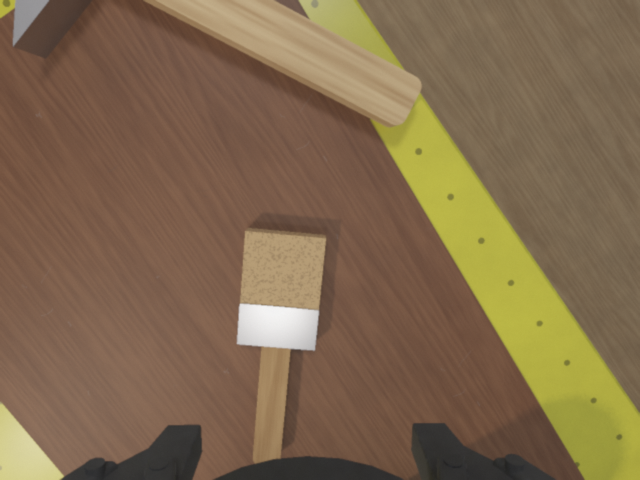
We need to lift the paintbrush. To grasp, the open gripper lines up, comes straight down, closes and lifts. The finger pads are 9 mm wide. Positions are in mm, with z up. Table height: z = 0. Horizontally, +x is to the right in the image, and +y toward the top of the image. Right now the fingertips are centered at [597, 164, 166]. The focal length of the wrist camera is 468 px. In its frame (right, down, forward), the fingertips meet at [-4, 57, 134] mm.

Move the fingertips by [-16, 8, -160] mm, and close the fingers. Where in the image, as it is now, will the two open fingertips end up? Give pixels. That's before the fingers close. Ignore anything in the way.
[233, 272] and [330, 272]

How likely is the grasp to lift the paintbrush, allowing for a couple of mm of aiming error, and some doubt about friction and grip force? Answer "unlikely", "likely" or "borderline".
likely

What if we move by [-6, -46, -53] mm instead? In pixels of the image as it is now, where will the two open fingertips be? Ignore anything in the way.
[219, 463] and [364, 461]

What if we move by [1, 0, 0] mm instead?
[204, 439] and [414, 437]

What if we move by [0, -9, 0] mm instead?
[203, 466] and [410, 464]

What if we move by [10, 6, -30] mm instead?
[249, 369] and [421, 369]

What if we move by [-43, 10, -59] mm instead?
[126, 329] and [276, 329]

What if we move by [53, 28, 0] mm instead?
[391, 345] and [605, 344]

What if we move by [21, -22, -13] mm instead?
[280, 477] and [466, 475]
